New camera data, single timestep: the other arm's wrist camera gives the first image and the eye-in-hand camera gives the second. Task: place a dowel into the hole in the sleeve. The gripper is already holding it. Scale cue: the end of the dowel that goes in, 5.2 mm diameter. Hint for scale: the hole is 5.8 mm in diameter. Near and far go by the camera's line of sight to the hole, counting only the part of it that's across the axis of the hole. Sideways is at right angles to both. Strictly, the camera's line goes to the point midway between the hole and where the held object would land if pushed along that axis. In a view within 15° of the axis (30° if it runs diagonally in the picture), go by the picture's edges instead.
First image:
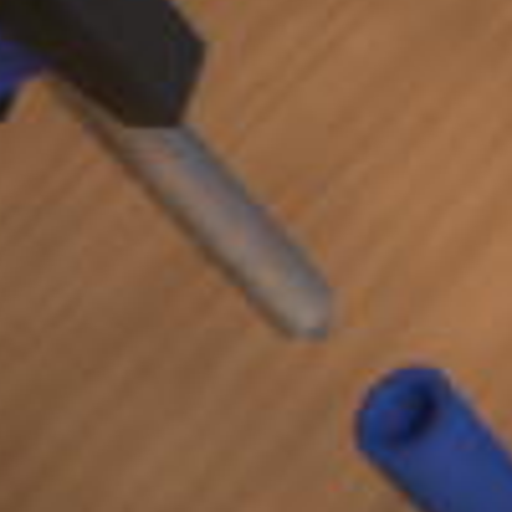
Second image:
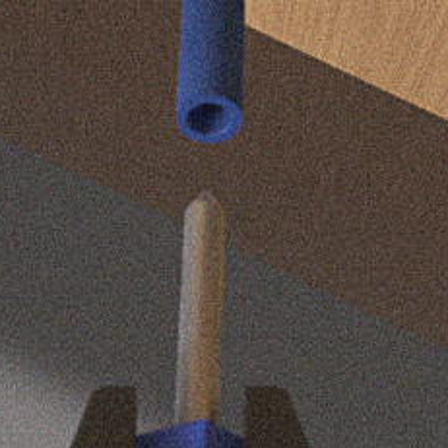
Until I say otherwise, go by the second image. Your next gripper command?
It's lined up and straight, so slide it straight in.

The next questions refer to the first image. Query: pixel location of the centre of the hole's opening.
[401, 413]

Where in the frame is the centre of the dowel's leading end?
[323, 331]

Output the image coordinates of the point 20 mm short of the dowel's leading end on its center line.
[168, 161]

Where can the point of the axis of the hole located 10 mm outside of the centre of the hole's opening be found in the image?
[337, 343]

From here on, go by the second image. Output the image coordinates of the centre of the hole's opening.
[209, 120]

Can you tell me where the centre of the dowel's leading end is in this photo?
[206, 193]

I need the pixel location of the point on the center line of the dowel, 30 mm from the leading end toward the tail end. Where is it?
[197, 408]

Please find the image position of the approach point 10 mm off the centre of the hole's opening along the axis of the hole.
[206, 182]

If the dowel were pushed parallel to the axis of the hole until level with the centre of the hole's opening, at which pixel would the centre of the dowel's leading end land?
[209, 119]

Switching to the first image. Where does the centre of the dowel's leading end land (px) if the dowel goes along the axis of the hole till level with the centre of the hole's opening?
[400, 414]
